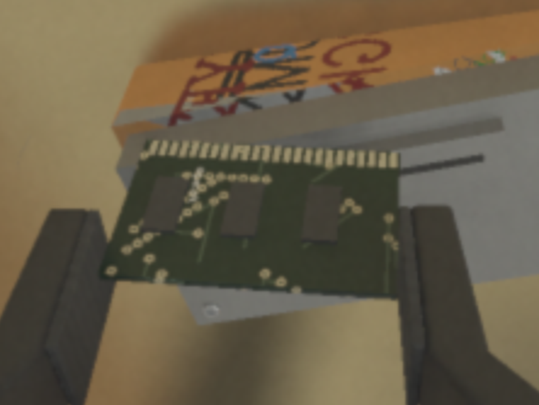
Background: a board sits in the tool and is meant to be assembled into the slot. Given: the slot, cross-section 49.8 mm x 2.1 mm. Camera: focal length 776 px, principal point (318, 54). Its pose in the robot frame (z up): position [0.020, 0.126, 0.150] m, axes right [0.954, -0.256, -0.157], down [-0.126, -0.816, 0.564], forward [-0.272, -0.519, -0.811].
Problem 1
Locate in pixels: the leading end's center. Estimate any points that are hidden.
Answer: (271, 148)
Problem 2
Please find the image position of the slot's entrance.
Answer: (363, 178)
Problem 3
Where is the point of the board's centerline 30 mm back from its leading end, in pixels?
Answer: (245, 283)
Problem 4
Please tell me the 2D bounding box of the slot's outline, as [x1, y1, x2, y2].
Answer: [246, 153, 484, 202]
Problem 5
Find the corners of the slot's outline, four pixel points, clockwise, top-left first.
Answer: (246, 195), (483, 153), (484, 161), (249, 202)
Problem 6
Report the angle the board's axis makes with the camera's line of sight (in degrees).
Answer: 48 degrees
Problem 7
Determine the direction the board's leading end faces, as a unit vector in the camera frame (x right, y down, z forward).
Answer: [0.10, -0.65, 0.75]
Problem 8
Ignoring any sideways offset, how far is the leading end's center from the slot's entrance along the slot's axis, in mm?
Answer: 4.9 mm
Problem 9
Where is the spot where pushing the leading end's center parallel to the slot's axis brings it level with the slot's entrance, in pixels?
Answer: (273, 132)
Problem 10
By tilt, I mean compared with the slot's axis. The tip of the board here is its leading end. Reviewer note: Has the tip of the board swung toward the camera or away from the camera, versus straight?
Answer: The tip has swung 8° toward the camera.
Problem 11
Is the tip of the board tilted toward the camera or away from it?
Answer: toward
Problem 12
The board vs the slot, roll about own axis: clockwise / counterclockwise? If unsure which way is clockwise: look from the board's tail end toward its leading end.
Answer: Clockwise
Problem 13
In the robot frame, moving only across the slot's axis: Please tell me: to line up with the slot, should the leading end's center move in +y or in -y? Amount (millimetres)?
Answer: -y, 16.1 mm
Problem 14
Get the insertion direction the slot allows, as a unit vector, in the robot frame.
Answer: [-0.13, 0.00, -0.99]
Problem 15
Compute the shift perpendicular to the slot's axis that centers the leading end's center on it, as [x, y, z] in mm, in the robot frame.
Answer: [14.3, -16.1, -1.9]
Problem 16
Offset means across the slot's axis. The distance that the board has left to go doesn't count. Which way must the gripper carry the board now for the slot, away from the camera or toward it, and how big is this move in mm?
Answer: Away from the camera, 11.2 mm.
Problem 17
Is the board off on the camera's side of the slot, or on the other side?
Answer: the camera's side
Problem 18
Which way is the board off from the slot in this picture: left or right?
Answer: left
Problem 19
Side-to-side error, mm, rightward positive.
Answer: -18.4 mm
